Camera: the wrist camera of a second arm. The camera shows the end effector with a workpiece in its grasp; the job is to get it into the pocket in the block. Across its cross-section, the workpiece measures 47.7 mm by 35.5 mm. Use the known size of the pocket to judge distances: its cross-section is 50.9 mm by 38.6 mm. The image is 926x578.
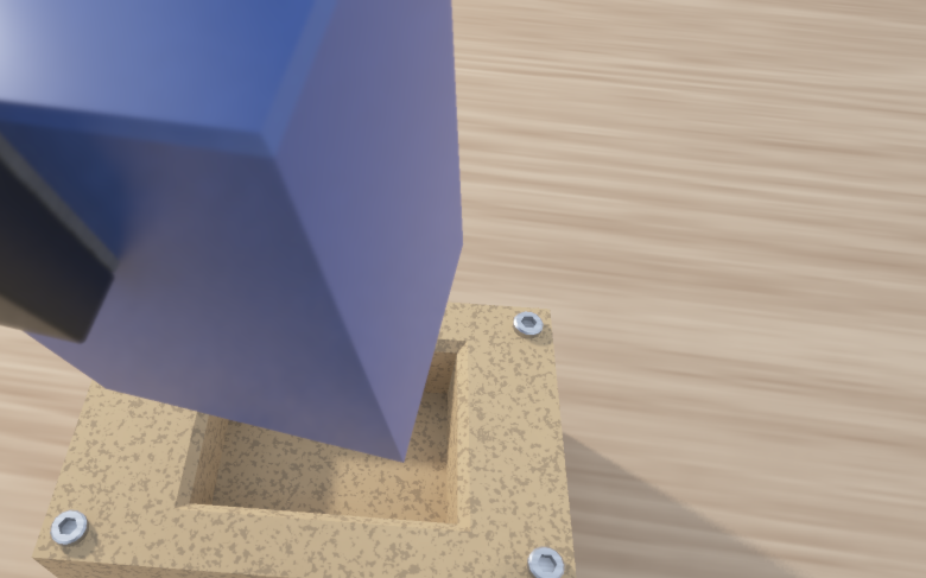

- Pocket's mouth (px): (332, 418)
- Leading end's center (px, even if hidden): (286, 318)
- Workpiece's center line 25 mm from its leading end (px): (232, 228)
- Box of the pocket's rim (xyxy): [187, 331, 459, 520]
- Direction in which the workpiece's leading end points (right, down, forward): [0.16, 0.39, 0.91]

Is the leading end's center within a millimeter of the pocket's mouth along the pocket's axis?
No
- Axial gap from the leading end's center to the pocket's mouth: 36.4 mm
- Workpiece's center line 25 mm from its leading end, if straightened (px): (270, 199)
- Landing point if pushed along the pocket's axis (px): (299, 427)

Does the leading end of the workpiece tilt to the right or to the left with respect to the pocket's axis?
Right

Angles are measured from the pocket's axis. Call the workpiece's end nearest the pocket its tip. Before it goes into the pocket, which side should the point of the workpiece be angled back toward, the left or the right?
It should be angled back toward the left.

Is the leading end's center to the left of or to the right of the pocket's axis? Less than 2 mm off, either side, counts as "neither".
Left

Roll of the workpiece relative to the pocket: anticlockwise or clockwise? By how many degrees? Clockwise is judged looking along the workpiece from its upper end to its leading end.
13° clockwise

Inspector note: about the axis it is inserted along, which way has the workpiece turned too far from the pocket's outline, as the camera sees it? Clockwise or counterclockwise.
clockwise

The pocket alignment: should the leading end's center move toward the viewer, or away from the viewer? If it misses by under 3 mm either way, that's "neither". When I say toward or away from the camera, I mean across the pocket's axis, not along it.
neither

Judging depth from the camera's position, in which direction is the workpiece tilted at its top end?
Toward the camera's position
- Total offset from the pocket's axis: 6.8 mm
